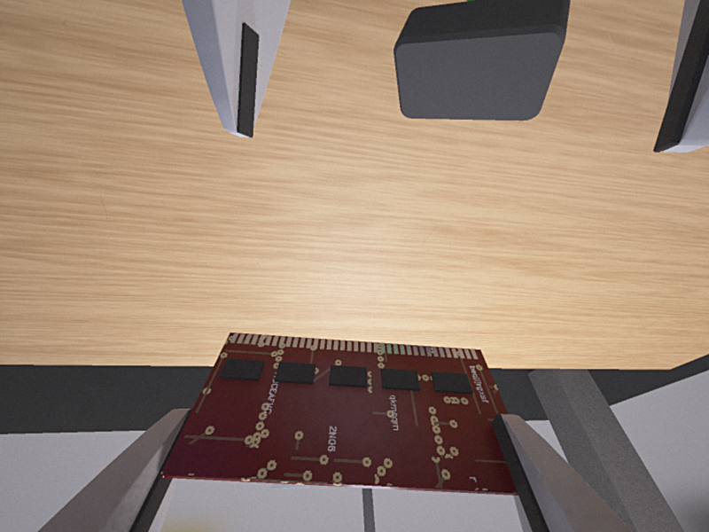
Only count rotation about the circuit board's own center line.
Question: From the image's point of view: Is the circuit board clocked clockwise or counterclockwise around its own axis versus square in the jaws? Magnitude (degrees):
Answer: Clockwise, 4 degrees
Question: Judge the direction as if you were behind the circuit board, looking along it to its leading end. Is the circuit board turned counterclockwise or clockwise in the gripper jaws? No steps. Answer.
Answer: Clockwise
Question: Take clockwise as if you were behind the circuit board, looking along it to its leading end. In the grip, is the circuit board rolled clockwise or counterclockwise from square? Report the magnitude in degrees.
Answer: Clockwise, 4 degrees
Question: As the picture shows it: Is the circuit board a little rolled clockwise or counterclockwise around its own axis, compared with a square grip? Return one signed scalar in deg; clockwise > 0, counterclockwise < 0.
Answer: 4
